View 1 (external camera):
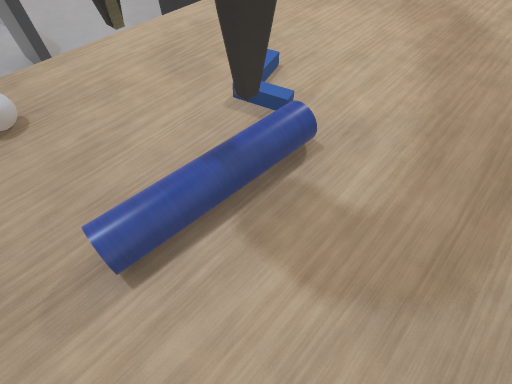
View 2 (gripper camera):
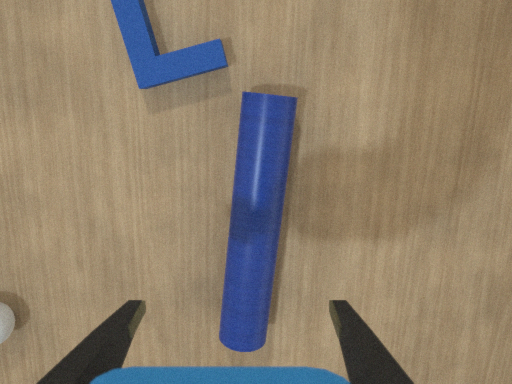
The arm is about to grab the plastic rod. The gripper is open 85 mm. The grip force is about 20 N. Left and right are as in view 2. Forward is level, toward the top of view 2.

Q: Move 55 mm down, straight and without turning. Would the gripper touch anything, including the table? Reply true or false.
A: false
